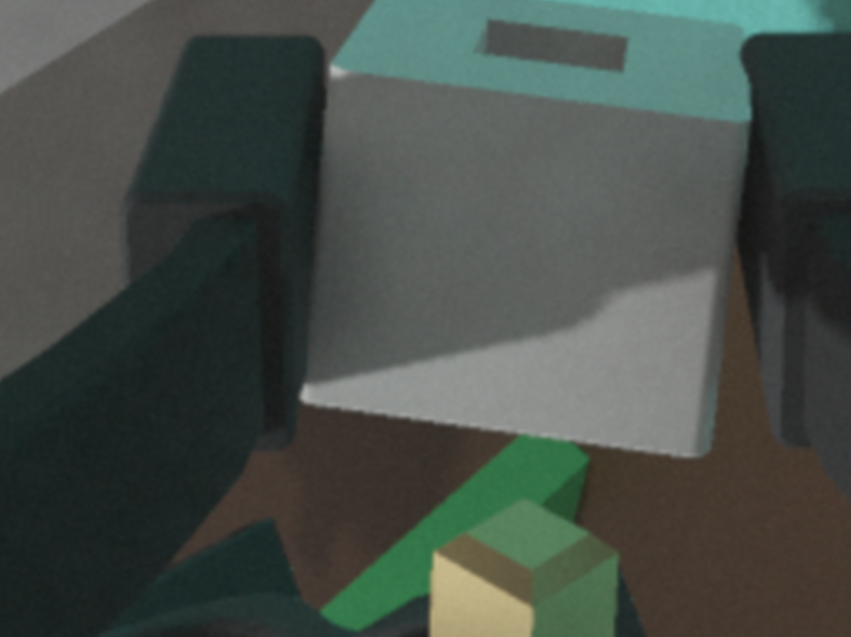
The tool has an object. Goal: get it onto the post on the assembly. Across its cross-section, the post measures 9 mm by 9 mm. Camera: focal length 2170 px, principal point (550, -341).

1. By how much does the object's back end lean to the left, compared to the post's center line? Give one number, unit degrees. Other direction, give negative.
-4
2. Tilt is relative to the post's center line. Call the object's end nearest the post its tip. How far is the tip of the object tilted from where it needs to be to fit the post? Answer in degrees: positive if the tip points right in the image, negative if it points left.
-4°
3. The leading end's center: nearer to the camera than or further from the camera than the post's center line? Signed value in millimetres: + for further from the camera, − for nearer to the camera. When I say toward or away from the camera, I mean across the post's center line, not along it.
-1.4
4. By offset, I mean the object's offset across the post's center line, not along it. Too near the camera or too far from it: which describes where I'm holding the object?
Too near the camera.
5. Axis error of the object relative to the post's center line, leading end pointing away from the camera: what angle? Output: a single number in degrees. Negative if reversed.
-6
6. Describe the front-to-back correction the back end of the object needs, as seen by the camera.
Leaning toward the camera
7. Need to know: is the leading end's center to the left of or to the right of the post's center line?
Left
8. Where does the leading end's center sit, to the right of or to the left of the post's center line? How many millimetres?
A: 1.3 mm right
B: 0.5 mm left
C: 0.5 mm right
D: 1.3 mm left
D
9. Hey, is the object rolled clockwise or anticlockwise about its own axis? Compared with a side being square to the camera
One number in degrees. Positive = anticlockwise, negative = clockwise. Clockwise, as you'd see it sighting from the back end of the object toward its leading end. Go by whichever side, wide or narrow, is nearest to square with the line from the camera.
-3
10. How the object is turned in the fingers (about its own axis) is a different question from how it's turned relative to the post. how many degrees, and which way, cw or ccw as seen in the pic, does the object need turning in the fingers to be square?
5° ccw
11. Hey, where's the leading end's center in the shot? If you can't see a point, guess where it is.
(518, 352)
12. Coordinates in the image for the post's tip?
(527, 532)
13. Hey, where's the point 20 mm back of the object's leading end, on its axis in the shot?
(551, 58)
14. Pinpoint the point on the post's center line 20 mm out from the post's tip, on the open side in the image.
(541, 258)
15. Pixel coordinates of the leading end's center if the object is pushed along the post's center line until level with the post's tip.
(508, 543)
